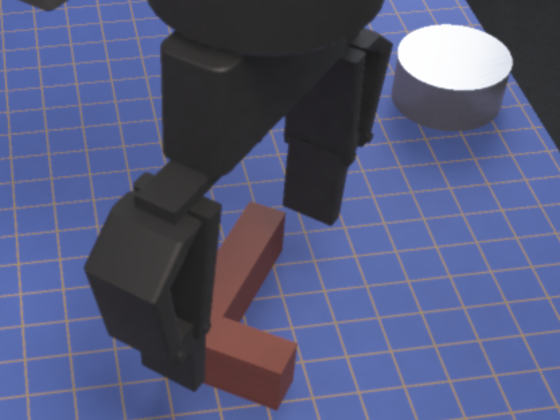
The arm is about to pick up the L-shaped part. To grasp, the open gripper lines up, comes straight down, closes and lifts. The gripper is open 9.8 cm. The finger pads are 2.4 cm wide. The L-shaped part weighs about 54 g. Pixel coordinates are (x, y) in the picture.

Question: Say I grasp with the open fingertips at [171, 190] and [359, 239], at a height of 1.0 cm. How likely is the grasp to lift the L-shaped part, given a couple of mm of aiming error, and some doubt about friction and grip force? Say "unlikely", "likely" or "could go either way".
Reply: could go either way
